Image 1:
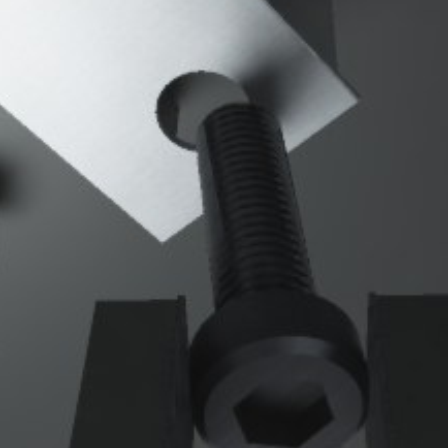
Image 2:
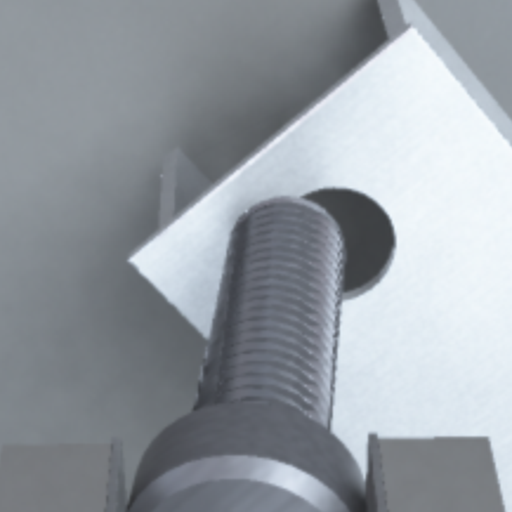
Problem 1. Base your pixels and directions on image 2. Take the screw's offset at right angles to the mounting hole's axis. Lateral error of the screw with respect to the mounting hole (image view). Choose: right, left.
Left

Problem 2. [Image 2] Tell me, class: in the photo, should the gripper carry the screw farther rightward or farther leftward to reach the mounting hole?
It should carry it farther rightward.

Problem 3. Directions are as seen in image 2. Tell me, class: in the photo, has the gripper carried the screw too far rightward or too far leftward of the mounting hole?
It has carried it too far leftward.

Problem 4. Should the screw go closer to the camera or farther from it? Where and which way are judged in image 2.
Farther

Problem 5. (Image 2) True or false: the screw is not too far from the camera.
True

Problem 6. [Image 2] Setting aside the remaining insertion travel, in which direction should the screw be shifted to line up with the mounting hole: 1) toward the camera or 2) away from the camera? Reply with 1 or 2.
2

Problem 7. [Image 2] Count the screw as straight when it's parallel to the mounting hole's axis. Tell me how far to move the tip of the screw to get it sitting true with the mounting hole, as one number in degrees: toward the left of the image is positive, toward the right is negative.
6.1°

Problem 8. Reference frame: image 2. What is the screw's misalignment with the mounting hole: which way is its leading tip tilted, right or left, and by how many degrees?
Right, 6.1 degrees

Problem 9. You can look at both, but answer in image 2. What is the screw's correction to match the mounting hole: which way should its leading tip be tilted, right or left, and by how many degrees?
Left, 6.1 degrees
